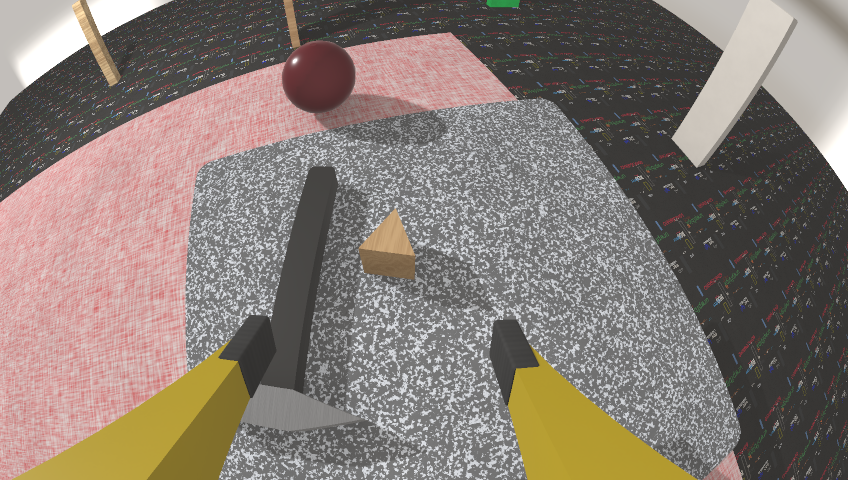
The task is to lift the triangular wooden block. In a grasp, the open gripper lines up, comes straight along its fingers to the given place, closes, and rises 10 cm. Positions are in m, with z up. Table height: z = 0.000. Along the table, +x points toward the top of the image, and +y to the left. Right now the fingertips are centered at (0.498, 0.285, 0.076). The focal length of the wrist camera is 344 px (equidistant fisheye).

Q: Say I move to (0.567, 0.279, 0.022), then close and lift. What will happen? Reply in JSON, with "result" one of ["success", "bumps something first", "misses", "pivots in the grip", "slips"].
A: {"result": "success"}

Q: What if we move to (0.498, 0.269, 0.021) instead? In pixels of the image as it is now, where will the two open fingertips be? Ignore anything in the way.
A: (343, 367) and (497, 366)

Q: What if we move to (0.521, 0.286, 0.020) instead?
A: (315, 322) and (461, 325)
